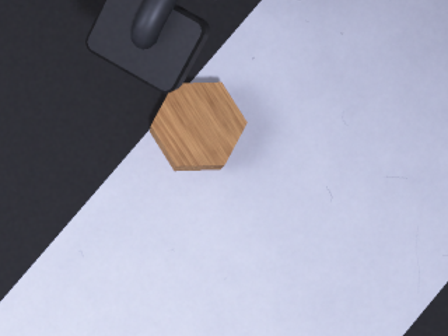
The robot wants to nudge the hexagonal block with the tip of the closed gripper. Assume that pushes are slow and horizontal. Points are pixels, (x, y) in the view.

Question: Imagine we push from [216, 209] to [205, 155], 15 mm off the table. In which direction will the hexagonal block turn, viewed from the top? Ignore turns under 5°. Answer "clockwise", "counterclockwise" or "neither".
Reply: neither
